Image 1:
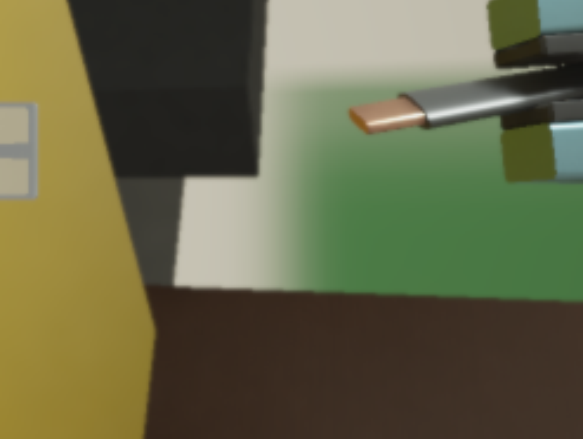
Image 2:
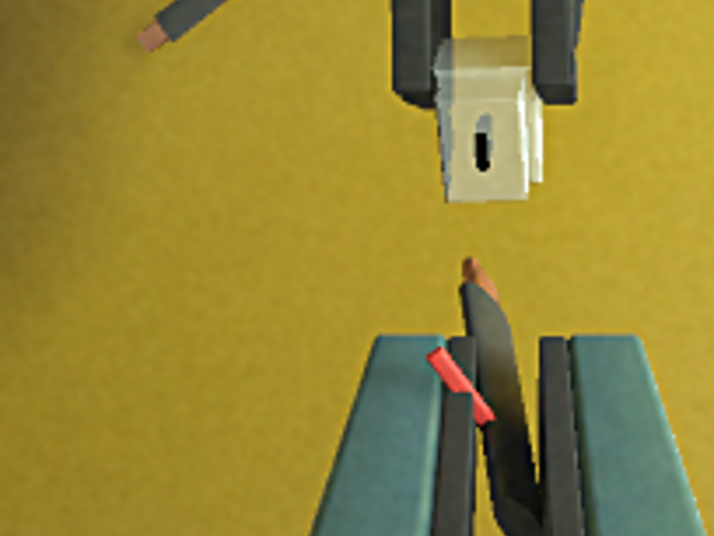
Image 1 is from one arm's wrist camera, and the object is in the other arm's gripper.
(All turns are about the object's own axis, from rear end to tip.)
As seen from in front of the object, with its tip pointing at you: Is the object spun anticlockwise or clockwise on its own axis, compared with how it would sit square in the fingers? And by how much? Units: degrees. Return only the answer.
Clockwise, 31 degrees

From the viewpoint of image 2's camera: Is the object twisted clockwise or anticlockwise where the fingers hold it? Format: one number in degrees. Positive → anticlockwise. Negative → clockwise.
31

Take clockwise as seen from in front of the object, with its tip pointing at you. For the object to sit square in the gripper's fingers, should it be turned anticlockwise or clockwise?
Anticlockwise

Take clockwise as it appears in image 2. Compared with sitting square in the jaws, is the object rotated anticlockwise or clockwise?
Anticlockwise
